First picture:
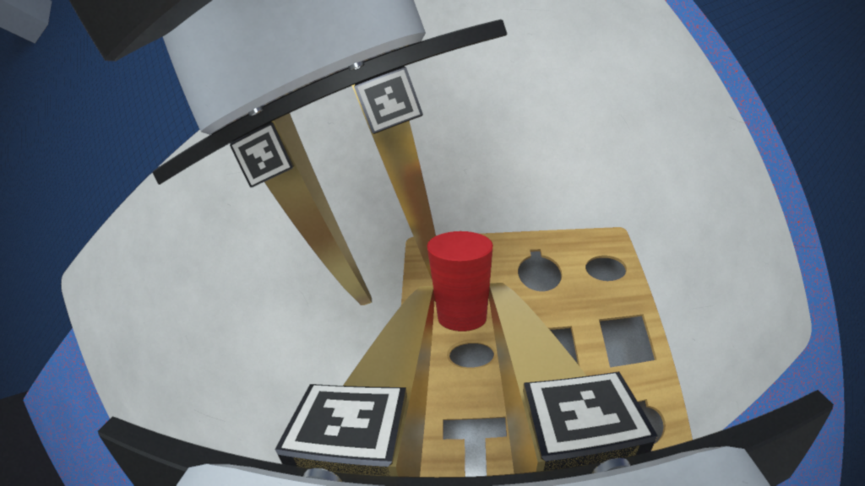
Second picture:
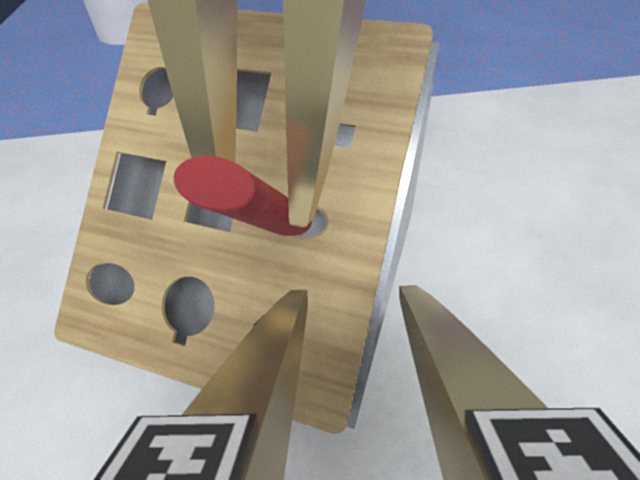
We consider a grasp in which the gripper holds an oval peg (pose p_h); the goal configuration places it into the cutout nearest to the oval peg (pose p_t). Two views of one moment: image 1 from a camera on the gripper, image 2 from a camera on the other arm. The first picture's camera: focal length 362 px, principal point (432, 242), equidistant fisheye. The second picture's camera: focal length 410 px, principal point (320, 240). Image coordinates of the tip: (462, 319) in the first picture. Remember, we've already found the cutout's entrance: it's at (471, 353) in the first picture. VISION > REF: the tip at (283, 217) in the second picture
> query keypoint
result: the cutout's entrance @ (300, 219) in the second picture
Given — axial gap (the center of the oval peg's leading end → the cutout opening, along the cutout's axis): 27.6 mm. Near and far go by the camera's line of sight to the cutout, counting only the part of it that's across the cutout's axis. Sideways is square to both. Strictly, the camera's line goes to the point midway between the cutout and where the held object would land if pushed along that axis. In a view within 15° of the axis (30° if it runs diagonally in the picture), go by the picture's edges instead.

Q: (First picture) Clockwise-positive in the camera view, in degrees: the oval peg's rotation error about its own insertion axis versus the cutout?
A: 3°
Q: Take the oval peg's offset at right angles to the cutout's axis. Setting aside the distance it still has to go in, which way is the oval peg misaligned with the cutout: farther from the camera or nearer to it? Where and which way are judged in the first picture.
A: Farther
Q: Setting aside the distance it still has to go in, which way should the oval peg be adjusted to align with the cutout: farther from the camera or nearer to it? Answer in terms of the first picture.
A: Nearer
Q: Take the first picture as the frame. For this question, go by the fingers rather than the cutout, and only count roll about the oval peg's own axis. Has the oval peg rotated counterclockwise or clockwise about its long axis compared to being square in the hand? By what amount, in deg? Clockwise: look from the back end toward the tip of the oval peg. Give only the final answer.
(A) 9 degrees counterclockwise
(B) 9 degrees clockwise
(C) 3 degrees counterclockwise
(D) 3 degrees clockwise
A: D
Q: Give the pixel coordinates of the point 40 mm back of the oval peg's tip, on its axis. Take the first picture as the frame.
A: (460, 253)
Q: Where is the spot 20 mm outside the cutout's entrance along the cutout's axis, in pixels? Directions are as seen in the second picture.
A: (282, 210)
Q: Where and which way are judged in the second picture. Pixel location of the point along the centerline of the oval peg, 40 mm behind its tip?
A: (221, 186)
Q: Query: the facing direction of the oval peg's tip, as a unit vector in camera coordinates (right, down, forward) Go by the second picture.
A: [0.24, 0.10, 0.97]
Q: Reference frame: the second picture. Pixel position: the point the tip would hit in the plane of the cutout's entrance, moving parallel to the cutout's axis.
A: (307, 228)
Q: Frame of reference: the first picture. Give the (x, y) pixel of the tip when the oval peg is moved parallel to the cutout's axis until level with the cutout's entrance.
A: (463, 348)
